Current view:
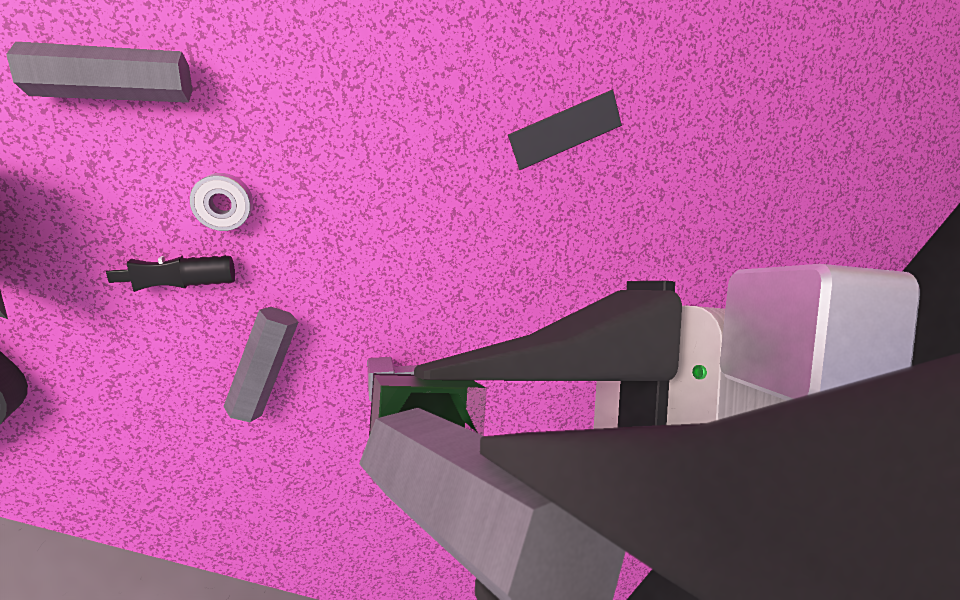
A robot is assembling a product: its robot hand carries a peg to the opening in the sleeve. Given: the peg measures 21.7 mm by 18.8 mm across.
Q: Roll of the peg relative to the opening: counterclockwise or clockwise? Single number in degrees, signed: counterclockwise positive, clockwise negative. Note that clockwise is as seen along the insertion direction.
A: +12

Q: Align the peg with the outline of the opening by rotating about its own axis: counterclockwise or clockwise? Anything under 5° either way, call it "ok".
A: Clockwise

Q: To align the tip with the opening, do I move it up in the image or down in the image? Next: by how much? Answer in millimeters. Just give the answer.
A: Up, 1.4 mm

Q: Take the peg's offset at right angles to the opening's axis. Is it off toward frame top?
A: No

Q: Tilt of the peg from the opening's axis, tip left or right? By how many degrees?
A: Left, 14°

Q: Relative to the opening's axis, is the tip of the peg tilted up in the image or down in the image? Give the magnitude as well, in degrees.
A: Down, 1°

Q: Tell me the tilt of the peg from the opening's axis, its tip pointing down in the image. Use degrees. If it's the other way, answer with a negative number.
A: +1

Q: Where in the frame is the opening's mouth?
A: (432, 434)

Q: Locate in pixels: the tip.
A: (402, 450)

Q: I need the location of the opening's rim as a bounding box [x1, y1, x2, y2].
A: [386, 392, 476, 477]

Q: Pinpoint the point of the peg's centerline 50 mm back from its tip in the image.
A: (517, 526)

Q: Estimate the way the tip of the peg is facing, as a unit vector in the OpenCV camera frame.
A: [-0.50, 0.01, 0.87]

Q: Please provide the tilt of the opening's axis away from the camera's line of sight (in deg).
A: 18°

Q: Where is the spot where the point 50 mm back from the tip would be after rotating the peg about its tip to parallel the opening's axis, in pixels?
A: (447, 543)

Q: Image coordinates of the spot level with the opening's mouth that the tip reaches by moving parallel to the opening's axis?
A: (398, 442)

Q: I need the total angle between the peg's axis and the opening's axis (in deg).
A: 14°
